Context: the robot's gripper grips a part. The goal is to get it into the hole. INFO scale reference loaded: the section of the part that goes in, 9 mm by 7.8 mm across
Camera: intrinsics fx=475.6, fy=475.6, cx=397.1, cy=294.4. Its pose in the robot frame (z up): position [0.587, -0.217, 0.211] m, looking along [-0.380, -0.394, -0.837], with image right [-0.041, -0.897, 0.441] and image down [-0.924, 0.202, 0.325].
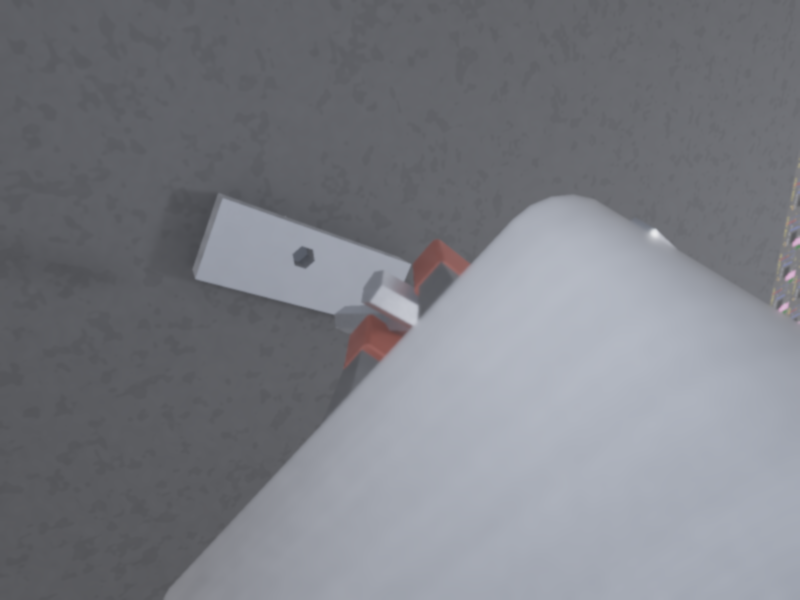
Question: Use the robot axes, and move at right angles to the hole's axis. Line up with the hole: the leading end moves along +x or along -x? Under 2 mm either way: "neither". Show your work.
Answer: Move right ≈ -0.9 mm, along [-0.05, -1.00, 0.00]
Move toward the bottom of the picture ≈ -9.6 mm, along [-1.00, 0.05, 0.00]
x: -0.9 × -0.05 + -9.6 × -1.0 = 9.6 mm
=> +x
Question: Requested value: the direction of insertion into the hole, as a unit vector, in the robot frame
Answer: [0.00, 0.00, -1.00]
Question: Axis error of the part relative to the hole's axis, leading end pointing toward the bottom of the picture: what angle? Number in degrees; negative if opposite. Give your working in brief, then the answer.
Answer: Leading end at [345, 319]
30 mm back along its center line: [389, 320]
If it were straight, that would be at [383, 359]
The difference has a component of 34.2 px toward the top of the picture
At about 3.26 px/mm, that's 34.2 / 3.26 = 10.5 mm
Its rear end leans asin(10.5 / 30) = 20° that way, so its leading end points toward the bottom of the picture
=> 20
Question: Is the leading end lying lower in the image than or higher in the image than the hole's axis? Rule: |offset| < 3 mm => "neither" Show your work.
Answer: Leading end at [345, 319], hole at [303, 257]
Gap along the axis ≈ 43.8 mm
Pushed straight in, it lands at [307, 279]
Its miss has a component of 22.8 px toward the bottom of the picture
Scale that way ≈ 2.37 px/mm
Offset = 22.8 / 2.37 = 9.6 mm
=> Lower
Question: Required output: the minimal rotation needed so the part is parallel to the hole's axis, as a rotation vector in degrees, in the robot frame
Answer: [-7, -20, 0]
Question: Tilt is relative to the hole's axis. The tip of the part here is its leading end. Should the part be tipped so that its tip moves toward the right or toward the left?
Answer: Its tip should move toward the right.
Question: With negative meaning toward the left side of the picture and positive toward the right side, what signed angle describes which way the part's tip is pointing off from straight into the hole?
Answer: -6°
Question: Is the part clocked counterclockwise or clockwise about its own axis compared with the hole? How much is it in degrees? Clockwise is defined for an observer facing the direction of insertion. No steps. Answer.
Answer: 12° clockwise
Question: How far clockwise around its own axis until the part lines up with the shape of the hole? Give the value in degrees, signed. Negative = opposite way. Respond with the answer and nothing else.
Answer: -12
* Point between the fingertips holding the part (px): [413, 306]
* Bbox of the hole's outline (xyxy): [292, 246, 314, 268]
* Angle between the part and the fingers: 40°
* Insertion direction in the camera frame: [-0.44, -0.32, 0.84]
